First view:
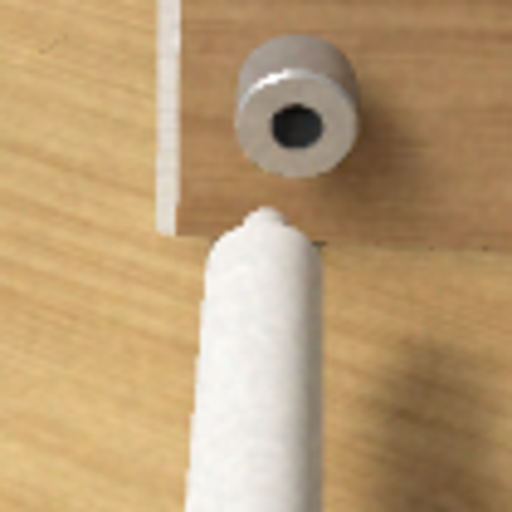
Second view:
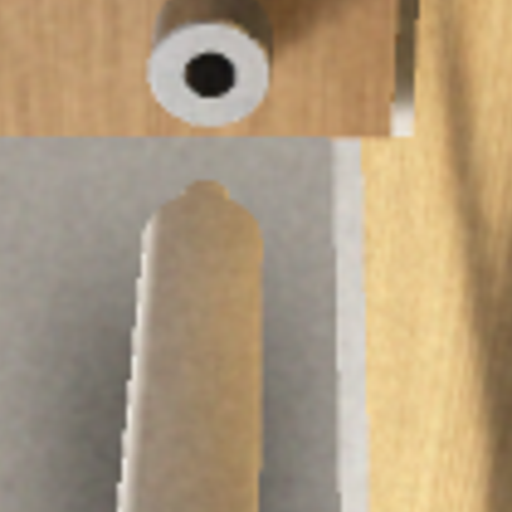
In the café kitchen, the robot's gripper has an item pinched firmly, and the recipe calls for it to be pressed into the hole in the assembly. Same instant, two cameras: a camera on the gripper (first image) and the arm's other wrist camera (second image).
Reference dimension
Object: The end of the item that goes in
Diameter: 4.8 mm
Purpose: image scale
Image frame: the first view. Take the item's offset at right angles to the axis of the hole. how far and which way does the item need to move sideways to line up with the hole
2.6 mm right
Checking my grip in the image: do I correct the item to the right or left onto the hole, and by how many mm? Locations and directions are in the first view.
Right, 2.6 mm
